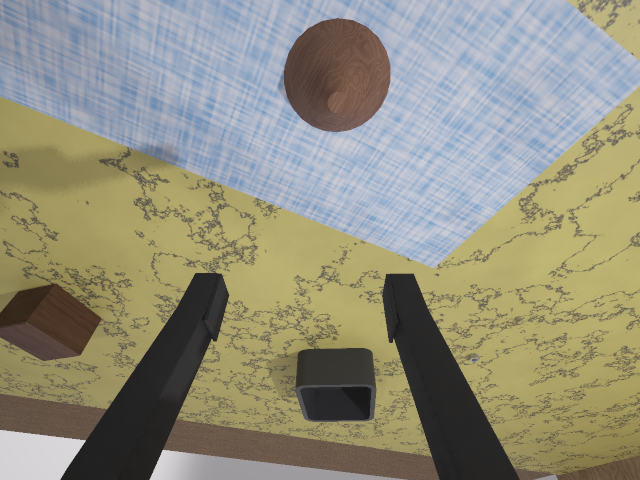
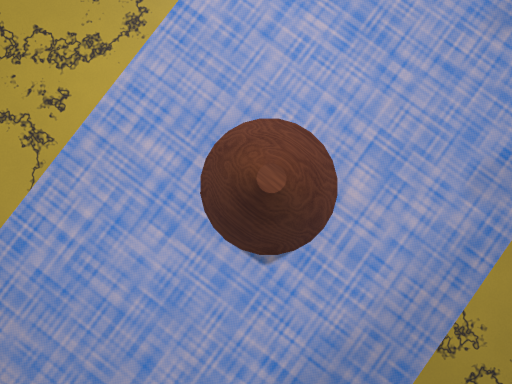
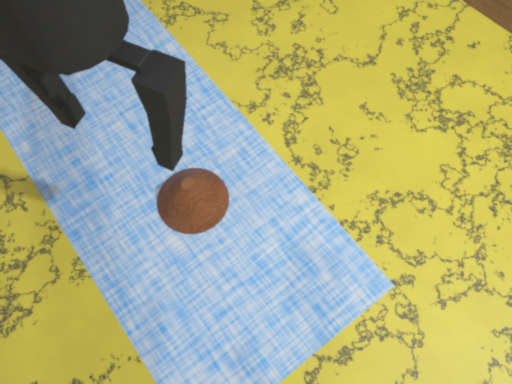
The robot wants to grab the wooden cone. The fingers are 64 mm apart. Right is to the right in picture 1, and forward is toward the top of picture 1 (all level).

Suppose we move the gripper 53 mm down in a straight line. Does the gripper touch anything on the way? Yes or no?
No
